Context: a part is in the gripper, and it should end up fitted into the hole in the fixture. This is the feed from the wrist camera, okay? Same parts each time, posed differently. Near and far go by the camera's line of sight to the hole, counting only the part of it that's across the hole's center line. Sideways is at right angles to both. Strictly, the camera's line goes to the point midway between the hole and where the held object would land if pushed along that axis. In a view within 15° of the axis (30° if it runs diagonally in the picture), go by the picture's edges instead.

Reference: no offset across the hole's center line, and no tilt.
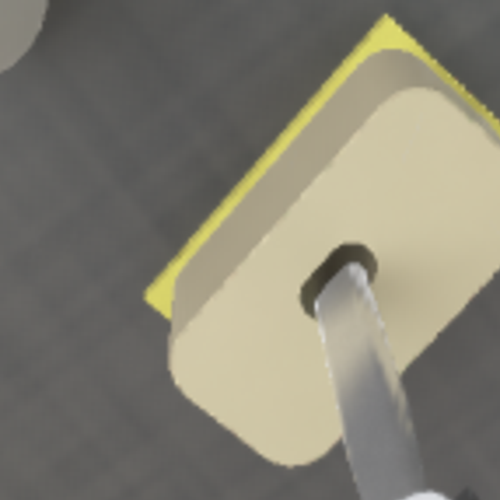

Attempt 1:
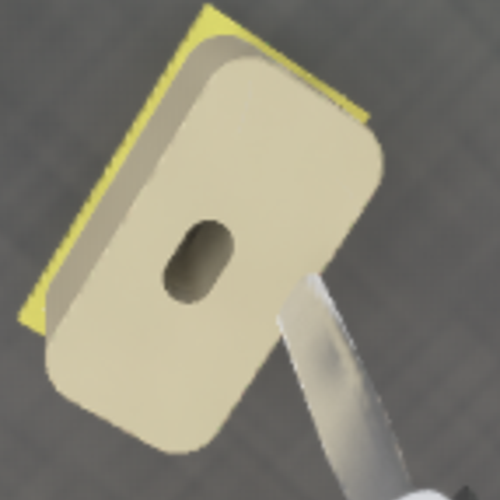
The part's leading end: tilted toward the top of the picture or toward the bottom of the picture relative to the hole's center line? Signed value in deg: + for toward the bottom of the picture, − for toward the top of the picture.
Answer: -2.0

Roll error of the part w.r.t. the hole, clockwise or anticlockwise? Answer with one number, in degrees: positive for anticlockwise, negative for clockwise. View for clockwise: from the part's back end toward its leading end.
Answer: 0.9

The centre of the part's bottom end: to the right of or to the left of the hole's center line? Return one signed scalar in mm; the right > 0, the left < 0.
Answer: 15

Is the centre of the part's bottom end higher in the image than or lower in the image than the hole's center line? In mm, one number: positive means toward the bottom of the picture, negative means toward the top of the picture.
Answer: 4

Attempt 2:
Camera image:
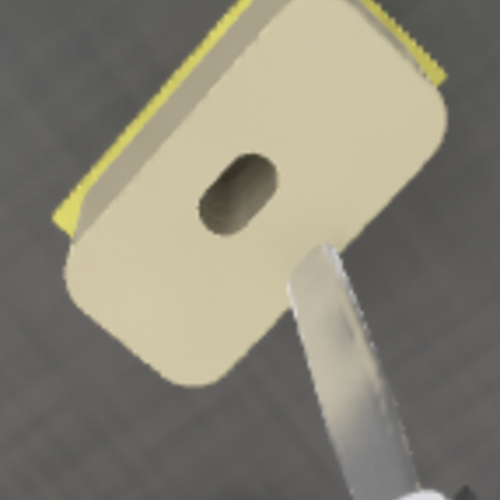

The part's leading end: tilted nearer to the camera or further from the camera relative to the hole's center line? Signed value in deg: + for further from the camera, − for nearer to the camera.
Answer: -2.1

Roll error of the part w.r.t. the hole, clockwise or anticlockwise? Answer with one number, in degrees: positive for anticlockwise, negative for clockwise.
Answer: 1.3

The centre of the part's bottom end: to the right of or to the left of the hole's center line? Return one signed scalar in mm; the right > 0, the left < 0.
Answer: 9

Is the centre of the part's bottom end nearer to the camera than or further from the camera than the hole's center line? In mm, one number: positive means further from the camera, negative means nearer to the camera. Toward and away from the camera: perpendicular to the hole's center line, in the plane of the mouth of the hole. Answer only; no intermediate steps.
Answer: 12

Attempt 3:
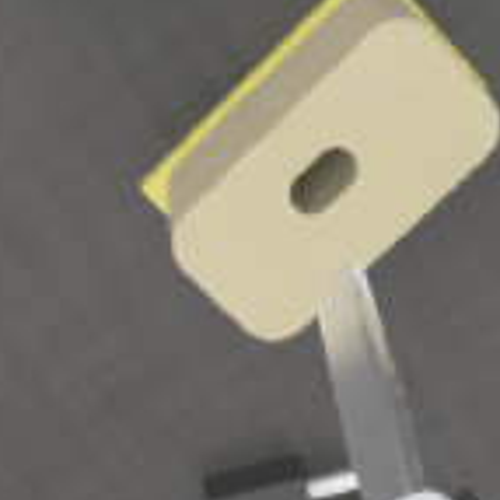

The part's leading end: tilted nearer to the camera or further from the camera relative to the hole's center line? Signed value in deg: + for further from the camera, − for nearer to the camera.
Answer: 2.8

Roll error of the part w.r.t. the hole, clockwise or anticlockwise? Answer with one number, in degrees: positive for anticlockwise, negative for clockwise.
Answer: 11.7

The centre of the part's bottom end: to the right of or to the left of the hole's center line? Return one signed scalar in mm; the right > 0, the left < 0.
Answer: -4

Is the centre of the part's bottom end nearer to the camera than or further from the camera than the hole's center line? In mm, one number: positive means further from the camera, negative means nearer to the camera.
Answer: 1
